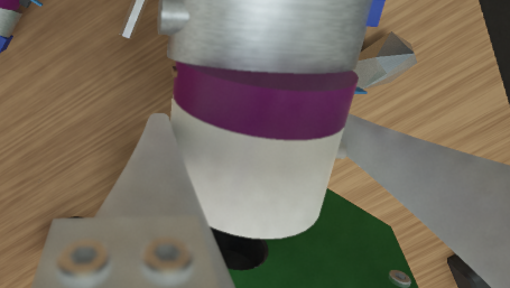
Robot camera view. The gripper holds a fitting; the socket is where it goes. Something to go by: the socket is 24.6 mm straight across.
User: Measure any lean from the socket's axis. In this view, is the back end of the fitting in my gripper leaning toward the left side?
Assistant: No
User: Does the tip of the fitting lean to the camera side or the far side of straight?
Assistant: It leans to the far side, by 2.2°.
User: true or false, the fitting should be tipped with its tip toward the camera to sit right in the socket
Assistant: true
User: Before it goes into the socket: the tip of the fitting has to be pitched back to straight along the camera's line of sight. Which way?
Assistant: Toward the lens
